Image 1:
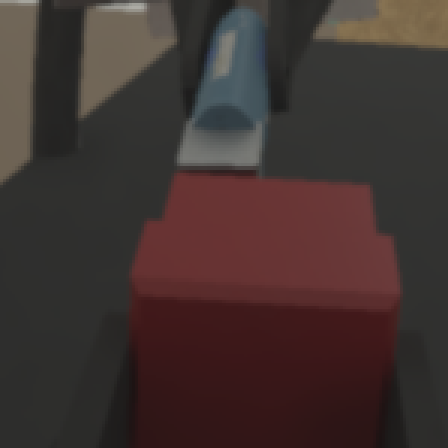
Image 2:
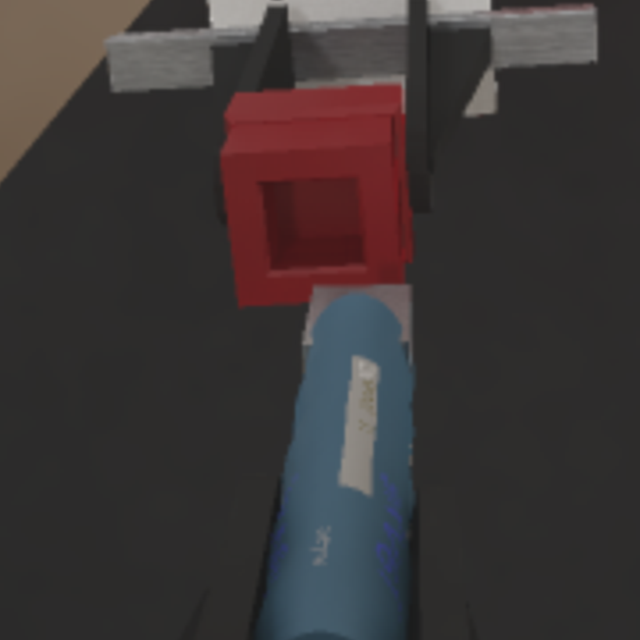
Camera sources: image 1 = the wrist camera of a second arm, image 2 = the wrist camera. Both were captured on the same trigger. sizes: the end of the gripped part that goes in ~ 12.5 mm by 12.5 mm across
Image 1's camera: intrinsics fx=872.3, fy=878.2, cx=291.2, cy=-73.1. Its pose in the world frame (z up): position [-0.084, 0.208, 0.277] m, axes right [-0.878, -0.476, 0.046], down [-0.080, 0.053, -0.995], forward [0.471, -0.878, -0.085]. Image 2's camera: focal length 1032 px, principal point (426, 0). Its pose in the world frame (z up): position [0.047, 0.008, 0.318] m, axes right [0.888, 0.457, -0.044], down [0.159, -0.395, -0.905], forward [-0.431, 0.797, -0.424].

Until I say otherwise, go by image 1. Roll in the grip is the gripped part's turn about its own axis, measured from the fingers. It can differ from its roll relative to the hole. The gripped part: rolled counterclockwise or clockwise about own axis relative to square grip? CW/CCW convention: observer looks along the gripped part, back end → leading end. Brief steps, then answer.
Across its leading end, its midline runs from (180, 198) to (255, 200)
Square in the fingers, that would run from (180, 202) to (255, 196)
So it's rolled about 7° counterclockwise
Answer: counterclockwise
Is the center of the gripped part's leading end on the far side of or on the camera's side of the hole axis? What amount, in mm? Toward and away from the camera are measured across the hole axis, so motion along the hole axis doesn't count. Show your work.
Image 1: leading end at (217, 199), hole at (267, 262)
Image 2: leading end at (363, 326), hole at (312, 227)
Let g be the gap along the axis, d the offset away from image 1's camera, and s the offset to the right in image 1
s ≈ -8.2 mm
In image 1 it looks 8.8 mm out along the axis: 0.59 g - 0.8 d - 0.04 s = 8.8
In image 2 it looks 11.2 mm out along the axis: 0.46 g + 0.84 d + 0.3 s = 11.2
Solving: g = 20.9 mm, d = 4.8 mm
Answer: far side, 4.8 mm
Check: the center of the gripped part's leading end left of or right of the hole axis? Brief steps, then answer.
Leading end at (217, 199), hole at (267, 262)
Gap along the axis ≈ 20.8 mm
Pushed straight in, it lands at (202, 286)
Its miss has a component of 61.1 px left
Scale that way ≈ 7.45 px/mm
Offset = 61.1 / 7.45 = 8.2 mm
Answer: left
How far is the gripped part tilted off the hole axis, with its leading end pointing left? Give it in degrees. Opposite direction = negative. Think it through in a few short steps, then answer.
Leading end at (217, 199)
50 mm back along its center line: (240, 65)
If it were straight, that would be at (240, 65)
The difference has a component of 0.0 px left
At about 4.69 px/mm, that's 0.0 / 4.69 = 0.0 mm
Its back end leans asin(0.0 / 50) = 0° that way
Answer: 0
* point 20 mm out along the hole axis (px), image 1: (272, 180)
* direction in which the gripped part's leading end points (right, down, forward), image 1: [-0.01, 0.27, -0.96]
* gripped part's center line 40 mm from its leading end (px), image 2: (341, 562)
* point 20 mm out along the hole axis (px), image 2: (297, 297)
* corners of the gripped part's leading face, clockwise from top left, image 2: (316, 286), (407, 284), (410, 364), (320, 366)
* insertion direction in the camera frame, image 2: [-0.01, -0.25, 0.97]
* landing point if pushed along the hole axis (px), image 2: (371, 249)
